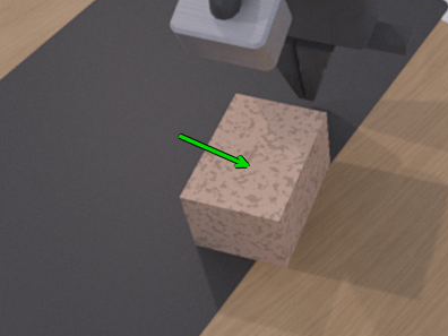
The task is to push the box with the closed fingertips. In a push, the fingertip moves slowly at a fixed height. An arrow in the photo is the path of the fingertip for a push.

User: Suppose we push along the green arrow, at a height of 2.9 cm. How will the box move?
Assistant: It slides along with almost no turn.
